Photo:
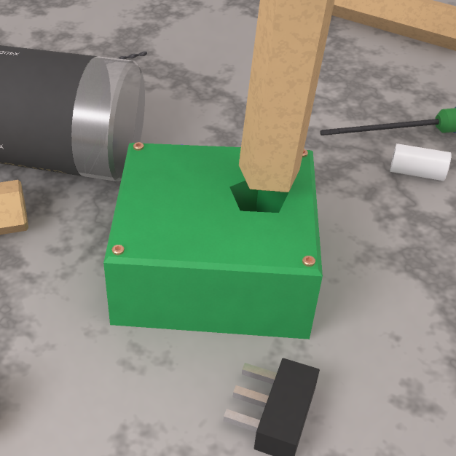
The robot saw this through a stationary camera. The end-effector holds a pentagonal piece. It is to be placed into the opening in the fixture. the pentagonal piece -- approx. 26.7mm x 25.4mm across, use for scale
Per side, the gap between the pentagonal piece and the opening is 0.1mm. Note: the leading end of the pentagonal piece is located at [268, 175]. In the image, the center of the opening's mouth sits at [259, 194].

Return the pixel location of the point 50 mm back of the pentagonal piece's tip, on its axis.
[285, 76]
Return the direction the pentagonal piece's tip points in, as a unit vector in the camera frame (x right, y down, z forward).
[0.01, 0.70, 0.72]
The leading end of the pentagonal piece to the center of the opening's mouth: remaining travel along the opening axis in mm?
9.1 mm
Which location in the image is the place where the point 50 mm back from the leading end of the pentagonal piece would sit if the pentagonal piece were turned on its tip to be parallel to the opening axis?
[280, 76]
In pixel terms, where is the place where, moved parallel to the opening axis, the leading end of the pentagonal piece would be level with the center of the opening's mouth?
[266, 191]
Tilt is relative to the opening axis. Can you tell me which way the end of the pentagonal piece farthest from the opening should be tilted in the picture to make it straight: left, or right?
Left
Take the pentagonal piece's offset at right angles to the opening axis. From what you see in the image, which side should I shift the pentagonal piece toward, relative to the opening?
The left
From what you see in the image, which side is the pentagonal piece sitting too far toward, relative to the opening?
The right
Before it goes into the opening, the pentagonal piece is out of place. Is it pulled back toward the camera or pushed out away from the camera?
Pushed out
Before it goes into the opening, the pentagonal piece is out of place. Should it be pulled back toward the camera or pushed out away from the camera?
Pulled back
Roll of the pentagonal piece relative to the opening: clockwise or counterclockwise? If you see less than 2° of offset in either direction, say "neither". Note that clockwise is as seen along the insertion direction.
neither
